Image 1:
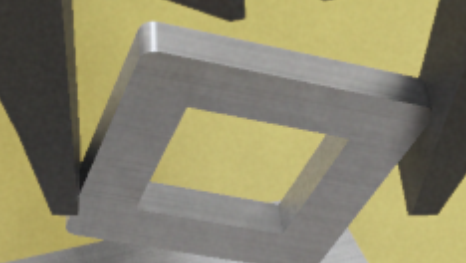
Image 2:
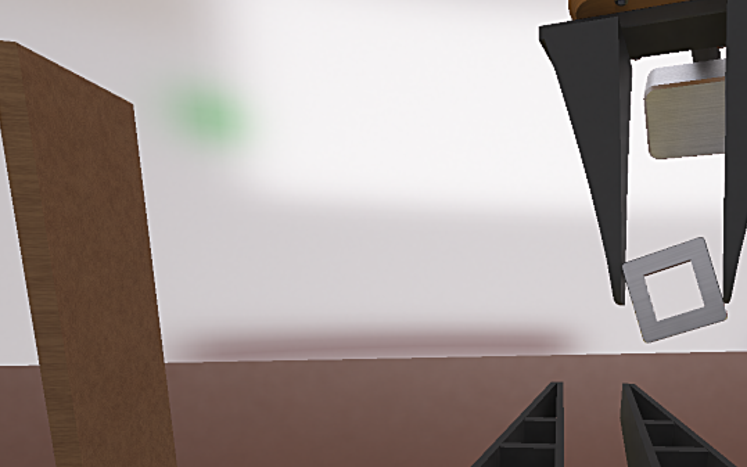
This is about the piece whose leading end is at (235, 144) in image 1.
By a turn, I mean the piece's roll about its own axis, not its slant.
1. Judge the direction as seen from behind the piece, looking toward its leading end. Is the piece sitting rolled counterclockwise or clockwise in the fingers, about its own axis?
clockwise
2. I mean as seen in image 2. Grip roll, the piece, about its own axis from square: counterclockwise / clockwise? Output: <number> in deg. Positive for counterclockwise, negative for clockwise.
+17.0
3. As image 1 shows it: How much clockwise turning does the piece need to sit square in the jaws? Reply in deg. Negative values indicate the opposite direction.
-17.0
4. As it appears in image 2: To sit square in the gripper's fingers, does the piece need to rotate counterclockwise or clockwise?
clockwise
